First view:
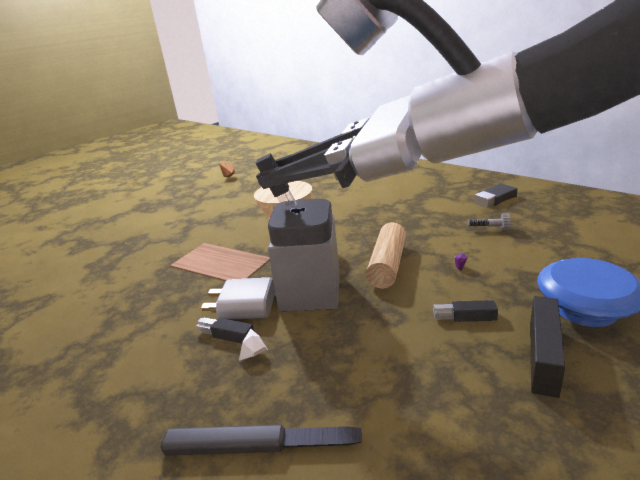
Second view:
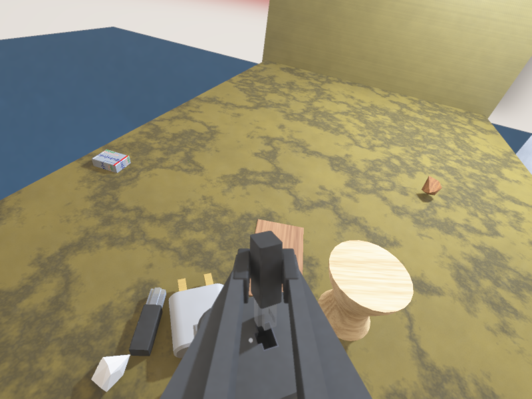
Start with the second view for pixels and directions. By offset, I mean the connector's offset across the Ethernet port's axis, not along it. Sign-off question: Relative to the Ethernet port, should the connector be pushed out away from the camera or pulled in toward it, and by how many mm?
In toward the camera, 5.8 mm

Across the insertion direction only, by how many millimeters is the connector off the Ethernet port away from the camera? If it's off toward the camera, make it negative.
+5.8 mm

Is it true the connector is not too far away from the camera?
No

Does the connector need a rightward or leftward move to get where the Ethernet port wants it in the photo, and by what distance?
Rightward, 2.7 mm

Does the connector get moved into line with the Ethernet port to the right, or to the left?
right

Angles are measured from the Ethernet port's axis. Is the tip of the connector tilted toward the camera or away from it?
toward

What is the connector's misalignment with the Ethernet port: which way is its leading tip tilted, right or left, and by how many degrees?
Right, 13 degrees

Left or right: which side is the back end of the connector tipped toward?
Left

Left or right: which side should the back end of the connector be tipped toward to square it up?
Right
